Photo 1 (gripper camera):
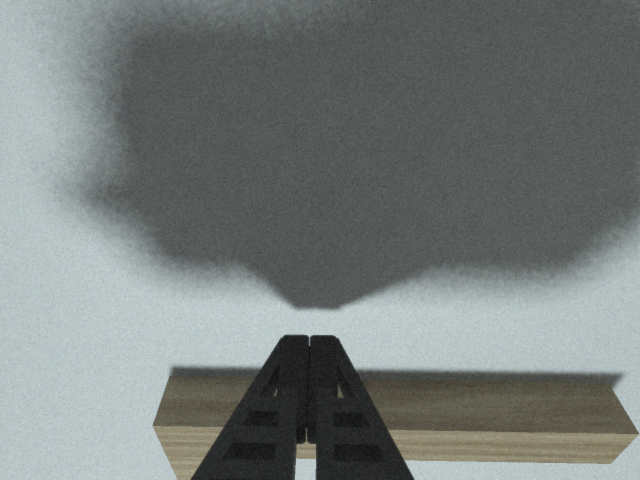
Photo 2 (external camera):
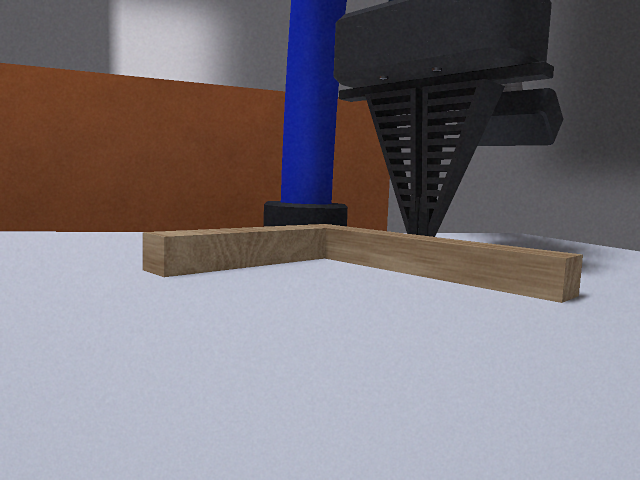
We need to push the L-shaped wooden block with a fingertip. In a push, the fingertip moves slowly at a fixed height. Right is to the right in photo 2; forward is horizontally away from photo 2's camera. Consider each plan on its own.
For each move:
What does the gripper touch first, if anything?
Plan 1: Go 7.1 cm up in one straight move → Nothing
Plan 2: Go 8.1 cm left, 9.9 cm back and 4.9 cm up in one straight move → Nothing
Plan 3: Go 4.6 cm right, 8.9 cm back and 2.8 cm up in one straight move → Nothing
